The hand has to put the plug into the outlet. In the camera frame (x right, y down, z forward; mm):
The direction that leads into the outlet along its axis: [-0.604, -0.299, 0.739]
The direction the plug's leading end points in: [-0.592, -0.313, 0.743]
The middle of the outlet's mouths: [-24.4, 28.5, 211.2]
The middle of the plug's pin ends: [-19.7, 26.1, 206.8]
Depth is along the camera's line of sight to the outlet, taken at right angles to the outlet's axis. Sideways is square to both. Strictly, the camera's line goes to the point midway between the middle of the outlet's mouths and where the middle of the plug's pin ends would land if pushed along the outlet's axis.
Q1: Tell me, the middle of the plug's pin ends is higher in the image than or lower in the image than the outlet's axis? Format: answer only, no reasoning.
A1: higher
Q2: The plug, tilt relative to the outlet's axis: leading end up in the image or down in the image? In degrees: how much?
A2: up, 1°
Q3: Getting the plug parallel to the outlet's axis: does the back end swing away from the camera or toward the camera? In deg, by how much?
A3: 0°
